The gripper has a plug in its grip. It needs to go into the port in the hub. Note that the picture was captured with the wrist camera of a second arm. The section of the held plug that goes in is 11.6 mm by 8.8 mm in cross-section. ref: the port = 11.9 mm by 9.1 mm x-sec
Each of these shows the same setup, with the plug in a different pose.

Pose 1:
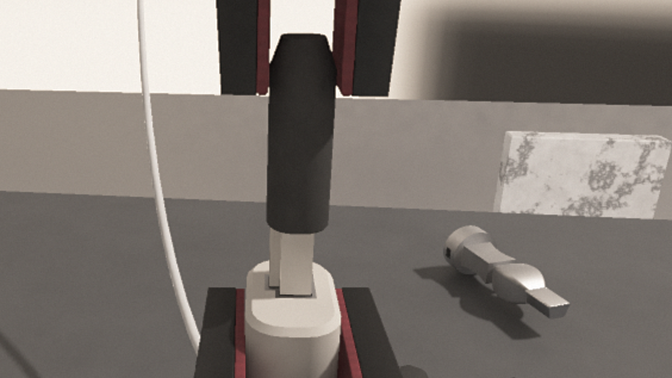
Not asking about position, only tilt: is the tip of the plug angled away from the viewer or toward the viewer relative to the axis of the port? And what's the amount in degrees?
0 degrees
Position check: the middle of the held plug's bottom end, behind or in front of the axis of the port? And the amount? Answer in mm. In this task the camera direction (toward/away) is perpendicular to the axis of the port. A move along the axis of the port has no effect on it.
0 mm
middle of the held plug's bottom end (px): [294, 282]
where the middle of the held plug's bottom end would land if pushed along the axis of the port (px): [294, 282]
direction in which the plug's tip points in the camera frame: [0.00, 0.93, 0.36]

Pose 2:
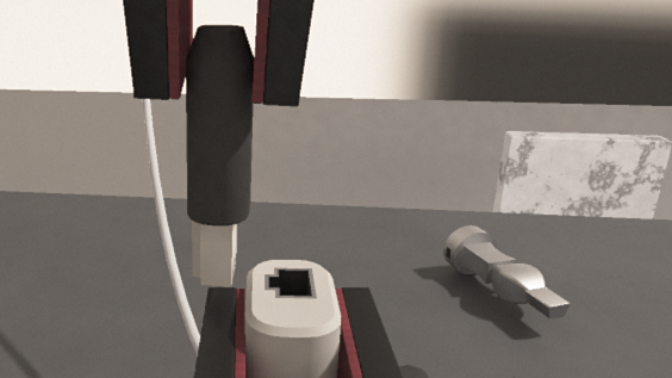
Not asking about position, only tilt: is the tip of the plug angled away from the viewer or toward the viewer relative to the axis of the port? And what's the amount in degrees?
0 degrees
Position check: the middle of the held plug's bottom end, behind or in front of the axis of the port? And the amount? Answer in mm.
0 mm
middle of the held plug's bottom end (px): [218, 274]
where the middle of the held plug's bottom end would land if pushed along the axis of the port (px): [219, 280]
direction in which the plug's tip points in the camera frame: [-0.02, 0.93, 0.36]

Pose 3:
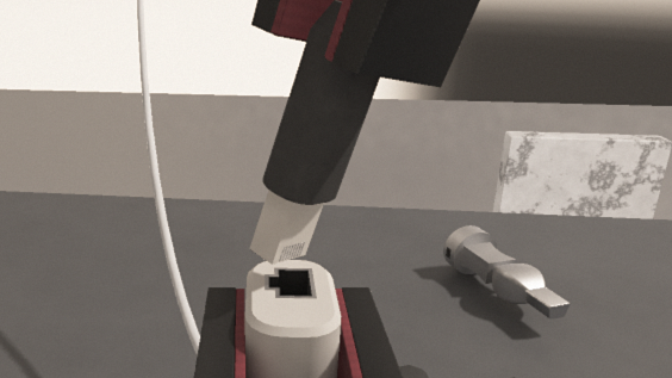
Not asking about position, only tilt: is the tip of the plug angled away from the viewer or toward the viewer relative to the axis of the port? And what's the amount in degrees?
0 degrees
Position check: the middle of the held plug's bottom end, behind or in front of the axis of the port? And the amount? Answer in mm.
0 mm
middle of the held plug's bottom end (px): [277, 252]
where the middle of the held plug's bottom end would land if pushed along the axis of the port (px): [276, 282]
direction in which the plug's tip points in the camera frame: [-0.27, 0.89, 0.36]

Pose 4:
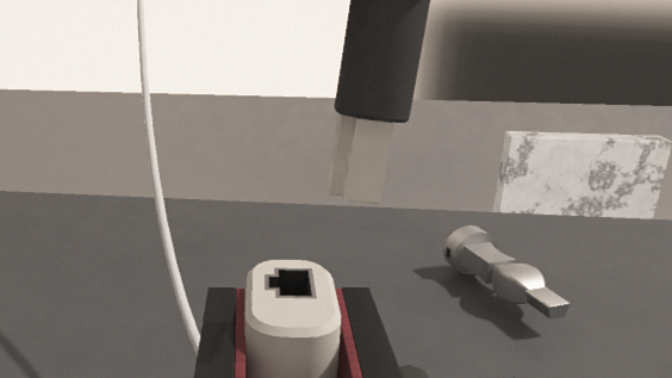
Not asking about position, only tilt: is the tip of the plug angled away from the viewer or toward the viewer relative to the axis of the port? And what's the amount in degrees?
toward, 9 degrees
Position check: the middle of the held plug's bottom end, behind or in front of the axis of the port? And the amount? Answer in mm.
in front, 9 mm
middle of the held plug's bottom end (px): [356, 195]
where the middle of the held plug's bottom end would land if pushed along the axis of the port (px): [348, 308]
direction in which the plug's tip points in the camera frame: [-0.12, 0.97, 0.23]

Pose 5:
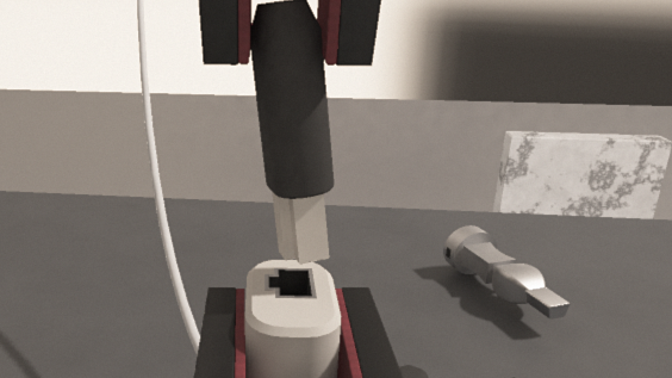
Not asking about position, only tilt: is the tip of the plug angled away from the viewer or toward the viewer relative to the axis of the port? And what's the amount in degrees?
toward, 2 degrees
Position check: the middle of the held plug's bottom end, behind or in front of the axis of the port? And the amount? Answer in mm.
behind, 2 mm
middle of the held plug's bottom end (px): [306, 251]
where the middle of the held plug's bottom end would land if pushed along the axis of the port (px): [304, 279]
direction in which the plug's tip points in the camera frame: [0.12, 0.94, 0.31]

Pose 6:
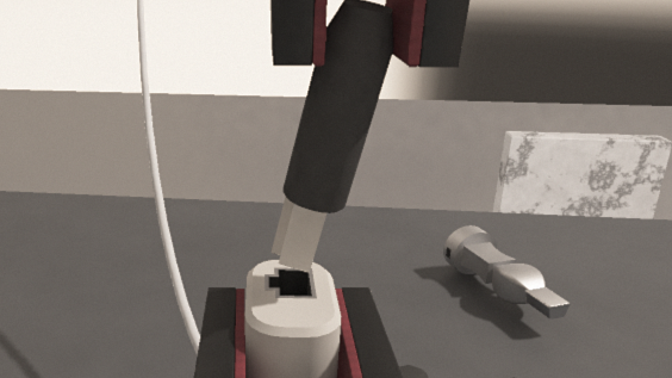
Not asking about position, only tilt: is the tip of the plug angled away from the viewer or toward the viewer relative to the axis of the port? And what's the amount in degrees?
away, 5 degrees
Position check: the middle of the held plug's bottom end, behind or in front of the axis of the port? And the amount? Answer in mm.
in front, 2 mm
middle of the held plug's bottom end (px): [297, 255]
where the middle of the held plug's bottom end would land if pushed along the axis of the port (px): [296, 286]
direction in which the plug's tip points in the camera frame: [-0.19, 0.87, 0.45]

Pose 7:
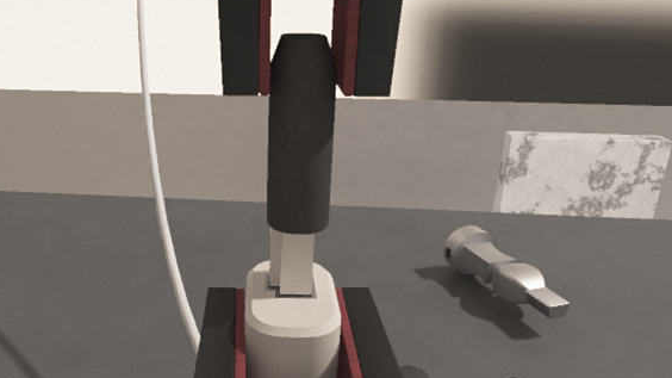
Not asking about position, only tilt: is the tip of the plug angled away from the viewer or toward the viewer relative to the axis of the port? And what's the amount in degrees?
0 degrees
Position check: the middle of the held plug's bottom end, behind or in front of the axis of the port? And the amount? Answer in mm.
0 mm
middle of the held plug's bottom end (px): [294, 282]
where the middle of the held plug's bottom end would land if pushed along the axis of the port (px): [294, 282]
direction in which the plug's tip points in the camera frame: [0.00, 0.93, 0.36]

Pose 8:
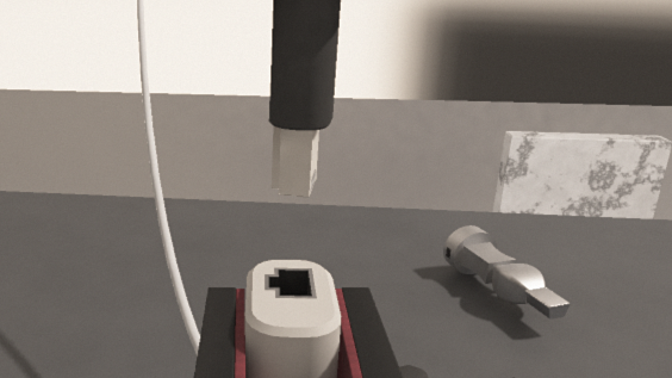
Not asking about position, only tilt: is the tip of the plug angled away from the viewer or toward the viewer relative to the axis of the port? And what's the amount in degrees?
0 degrees
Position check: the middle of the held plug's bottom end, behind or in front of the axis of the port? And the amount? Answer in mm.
behind, 8 mm
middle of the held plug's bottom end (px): [297, 187]
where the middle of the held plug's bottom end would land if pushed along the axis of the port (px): [294, 265]
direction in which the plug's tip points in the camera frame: [-0.02, 0.93, 0.36]
